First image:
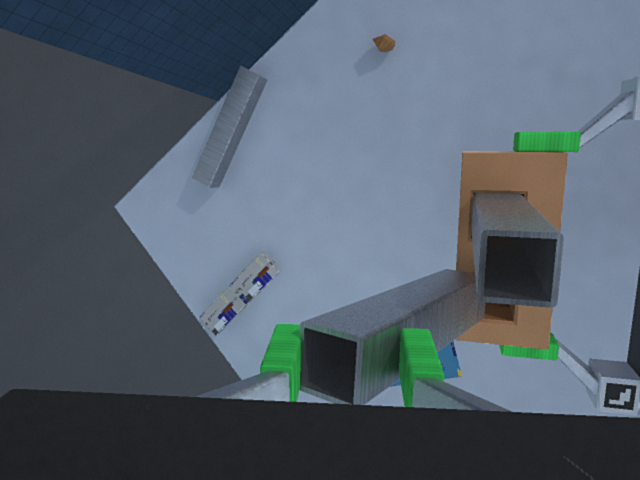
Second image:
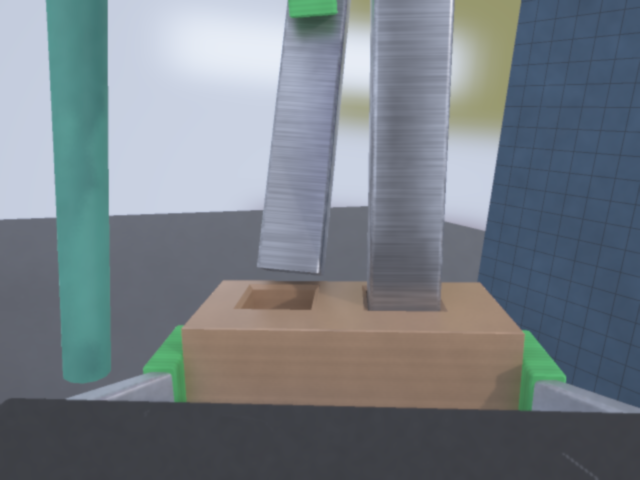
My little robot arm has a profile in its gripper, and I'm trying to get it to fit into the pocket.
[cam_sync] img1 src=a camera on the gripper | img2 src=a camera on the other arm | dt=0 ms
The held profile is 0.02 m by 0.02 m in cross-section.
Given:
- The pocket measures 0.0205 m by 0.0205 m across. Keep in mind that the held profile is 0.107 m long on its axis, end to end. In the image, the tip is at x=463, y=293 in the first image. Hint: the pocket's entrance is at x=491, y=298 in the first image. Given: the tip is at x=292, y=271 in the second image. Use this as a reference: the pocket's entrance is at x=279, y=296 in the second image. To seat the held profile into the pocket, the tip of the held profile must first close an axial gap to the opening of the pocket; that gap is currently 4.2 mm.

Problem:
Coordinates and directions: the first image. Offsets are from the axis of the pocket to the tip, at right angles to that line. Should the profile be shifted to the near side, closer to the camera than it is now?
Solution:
No

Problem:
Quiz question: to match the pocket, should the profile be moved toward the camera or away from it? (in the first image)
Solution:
Away from it

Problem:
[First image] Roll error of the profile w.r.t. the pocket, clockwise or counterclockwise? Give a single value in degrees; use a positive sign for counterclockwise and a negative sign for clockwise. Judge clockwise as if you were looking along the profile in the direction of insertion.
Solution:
-1

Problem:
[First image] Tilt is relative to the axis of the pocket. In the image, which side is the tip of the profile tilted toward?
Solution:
Right

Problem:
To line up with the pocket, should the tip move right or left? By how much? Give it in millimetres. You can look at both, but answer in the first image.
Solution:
Right, 11.6 mm

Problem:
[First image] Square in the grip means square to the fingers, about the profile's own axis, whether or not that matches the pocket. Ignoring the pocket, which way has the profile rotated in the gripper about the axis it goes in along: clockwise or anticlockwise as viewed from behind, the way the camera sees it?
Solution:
clockwise

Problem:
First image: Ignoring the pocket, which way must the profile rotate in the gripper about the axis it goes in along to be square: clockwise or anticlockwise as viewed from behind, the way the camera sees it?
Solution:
anticlockwise

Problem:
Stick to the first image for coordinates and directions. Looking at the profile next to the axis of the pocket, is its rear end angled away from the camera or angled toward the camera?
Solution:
Toward

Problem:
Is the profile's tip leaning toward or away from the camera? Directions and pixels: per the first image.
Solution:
It's leaning away from the camera.
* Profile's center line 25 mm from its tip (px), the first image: x=442, y=304
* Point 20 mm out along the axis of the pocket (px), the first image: x=493, y=313
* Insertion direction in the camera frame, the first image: [0.27, -0.20, 0.94]
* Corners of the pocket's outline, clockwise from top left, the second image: x=252, y=285, x=315, y=286, x=310, y=308, x=238, y=307
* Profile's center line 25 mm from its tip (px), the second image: x=299, y=197
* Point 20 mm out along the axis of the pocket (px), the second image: x=277, y=231
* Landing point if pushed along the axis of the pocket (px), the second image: x=292, y=284
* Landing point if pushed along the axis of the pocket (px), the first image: x=463, y=291
